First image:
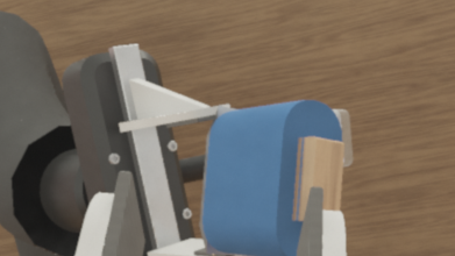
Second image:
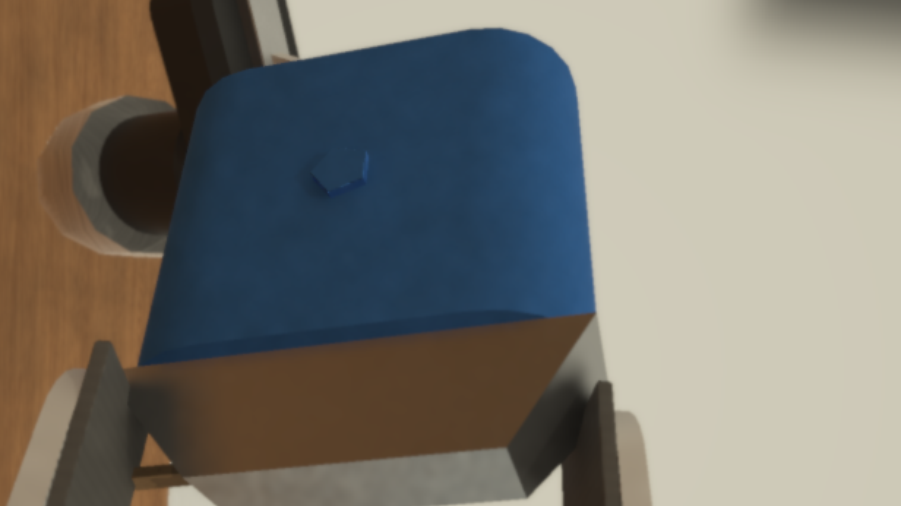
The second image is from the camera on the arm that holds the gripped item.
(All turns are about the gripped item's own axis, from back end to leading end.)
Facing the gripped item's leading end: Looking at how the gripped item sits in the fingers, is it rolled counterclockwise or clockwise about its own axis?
clockwise
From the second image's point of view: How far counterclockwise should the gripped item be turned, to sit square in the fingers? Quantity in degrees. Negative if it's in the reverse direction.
-19
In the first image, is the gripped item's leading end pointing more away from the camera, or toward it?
toward
